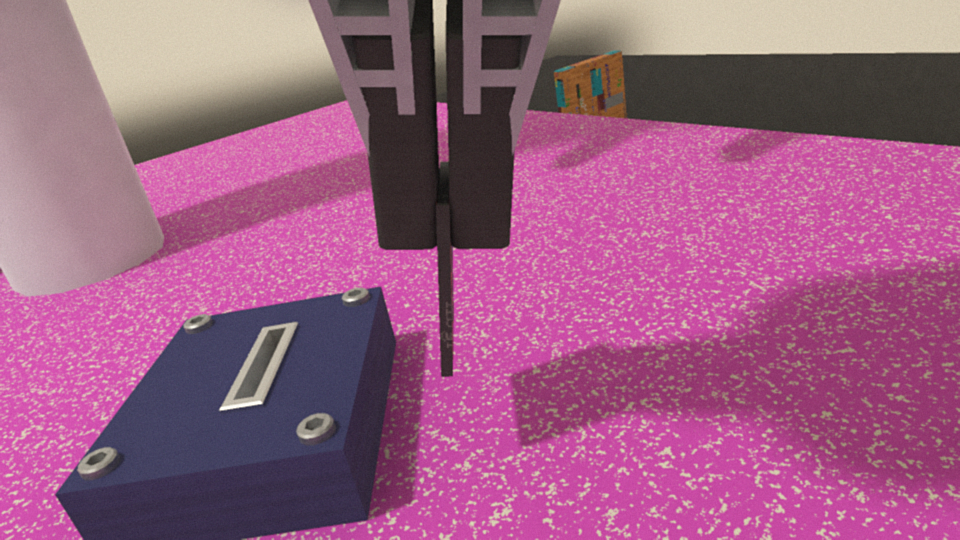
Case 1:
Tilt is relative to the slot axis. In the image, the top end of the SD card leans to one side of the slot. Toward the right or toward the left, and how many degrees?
Toward the right, 10°
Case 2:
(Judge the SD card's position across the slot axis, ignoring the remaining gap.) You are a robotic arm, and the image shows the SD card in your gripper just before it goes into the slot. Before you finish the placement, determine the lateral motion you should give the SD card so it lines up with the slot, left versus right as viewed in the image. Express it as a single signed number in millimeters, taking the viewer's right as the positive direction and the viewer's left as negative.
-36.0 mm
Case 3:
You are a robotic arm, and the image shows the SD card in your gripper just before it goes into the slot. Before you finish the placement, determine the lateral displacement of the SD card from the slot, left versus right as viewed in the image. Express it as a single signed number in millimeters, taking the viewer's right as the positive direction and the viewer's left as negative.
+36.0 mm
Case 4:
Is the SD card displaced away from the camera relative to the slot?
No
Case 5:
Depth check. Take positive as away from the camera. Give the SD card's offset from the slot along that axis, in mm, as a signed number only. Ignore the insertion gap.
-21.8
